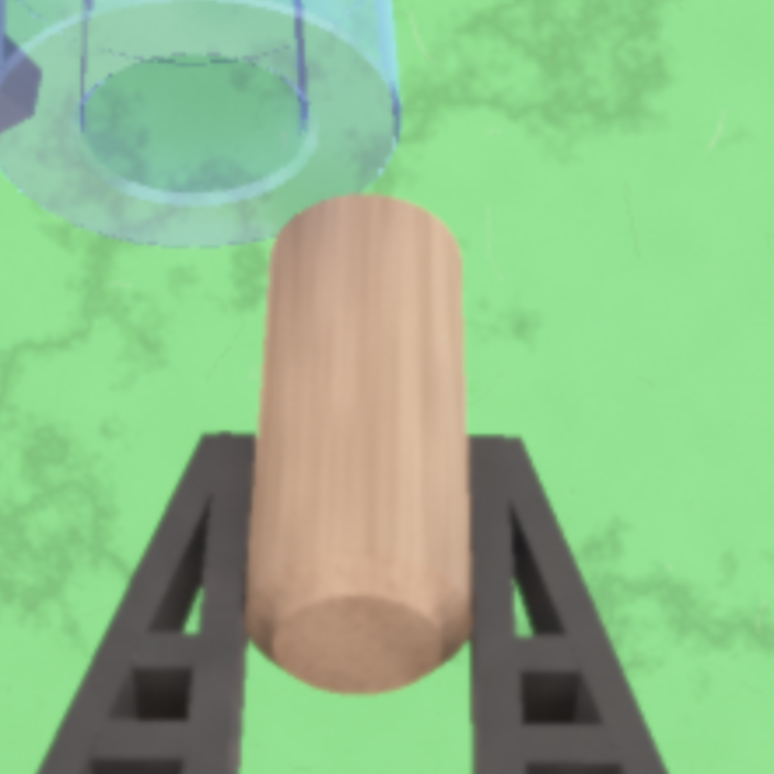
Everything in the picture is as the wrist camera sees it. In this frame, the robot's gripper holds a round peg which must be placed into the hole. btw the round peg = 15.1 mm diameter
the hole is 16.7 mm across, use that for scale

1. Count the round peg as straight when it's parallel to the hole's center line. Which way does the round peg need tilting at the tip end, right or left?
Left
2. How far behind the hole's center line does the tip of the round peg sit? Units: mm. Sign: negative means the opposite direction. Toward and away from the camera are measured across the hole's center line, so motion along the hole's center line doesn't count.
13.9
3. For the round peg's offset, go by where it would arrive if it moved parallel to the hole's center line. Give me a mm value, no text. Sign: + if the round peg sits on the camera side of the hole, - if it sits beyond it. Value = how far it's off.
-13.9
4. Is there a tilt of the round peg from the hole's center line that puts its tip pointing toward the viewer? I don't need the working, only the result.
no
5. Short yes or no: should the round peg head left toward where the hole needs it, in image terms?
Yes
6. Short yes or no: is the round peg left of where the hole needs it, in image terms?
No
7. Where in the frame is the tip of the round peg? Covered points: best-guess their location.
(365, 248)
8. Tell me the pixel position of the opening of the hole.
(195, 133)
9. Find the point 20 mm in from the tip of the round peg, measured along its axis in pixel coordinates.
(361, 439)
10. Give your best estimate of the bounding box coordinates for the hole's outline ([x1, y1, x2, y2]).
[80, 61, 308, 200]
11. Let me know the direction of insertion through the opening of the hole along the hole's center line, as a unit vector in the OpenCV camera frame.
[-0.07, -0.83, 0.55]
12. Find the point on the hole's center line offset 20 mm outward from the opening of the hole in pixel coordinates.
(199, 368)
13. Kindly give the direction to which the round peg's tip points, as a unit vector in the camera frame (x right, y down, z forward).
[0.00, -0.69, 0.72]
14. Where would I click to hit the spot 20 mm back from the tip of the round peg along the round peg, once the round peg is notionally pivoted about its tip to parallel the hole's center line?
(382, 473)
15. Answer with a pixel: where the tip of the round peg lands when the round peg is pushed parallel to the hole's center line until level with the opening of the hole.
(364, 234)
